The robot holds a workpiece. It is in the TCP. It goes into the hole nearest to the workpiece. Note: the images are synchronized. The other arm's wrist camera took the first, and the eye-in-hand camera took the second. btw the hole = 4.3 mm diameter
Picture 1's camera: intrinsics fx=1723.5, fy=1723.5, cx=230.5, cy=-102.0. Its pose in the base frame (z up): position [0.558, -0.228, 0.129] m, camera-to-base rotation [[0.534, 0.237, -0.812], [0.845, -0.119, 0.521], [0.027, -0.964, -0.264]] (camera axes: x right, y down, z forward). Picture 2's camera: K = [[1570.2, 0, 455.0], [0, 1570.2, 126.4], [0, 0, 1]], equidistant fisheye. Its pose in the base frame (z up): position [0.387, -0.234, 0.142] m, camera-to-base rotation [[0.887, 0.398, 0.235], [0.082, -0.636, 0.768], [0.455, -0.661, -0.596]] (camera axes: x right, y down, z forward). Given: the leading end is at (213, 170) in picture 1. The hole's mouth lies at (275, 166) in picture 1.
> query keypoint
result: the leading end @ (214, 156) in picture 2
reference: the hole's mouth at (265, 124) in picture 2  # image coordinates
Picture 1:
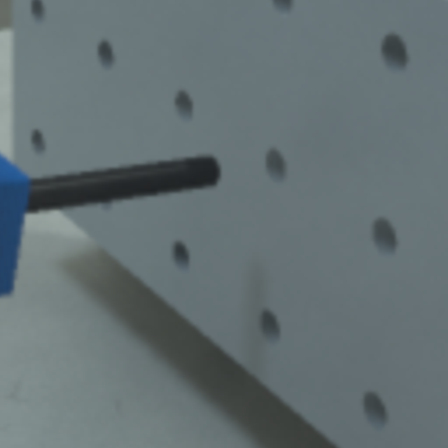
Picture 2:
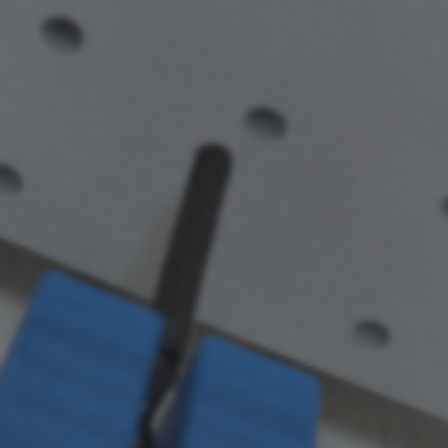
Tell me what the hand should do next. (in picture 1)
Tilt the workpiece's rear end 4.4 deg down in the image and 2.4 deg away from the camera, pivoting on its leading end. Shift the workpiece 1.2 mm down in the image and 3.5 mm towards the camera. Then guide it straight in.
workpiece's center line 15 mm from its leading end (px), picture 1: (99, 186)
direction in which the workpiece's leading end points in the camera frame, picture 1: [0.84, -0.03, 0.54]
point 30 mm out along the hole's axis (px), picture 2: (201, 363)
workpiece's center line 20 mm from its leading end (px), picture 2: (174, 303)
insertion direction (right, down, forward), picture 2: [0.08, -0.64, 0.77]
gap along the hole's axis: 6.2 mm
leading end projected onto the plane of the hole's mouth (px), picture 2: (227, 113)
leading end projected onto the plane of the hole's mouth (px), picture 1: (258, 159)

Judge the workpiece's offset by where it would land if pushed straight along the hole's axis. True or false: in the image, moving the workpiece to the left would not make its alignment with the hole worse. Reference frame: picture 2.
False

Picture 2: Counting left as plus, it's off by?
3.7 mm
